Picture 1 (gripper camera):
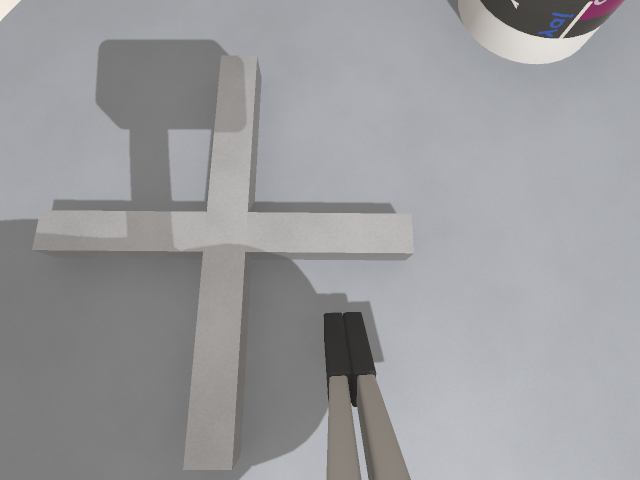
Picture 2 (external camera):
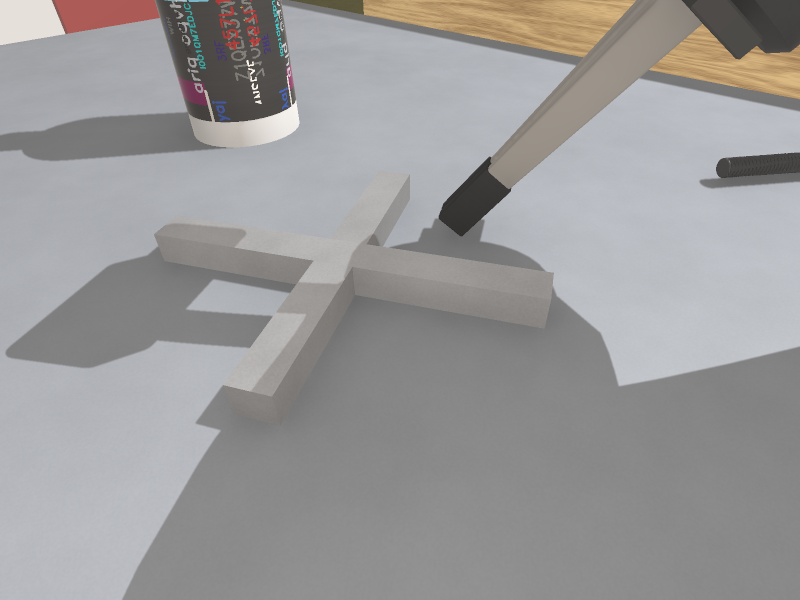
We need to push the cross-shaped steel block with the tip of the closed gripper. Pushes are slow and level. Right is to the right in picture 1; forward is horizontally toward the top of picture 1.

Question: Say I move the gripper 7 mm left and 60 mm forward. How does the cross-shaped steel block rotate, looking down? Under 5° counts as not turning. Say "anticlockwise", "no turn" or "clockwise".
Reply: anticlockwise
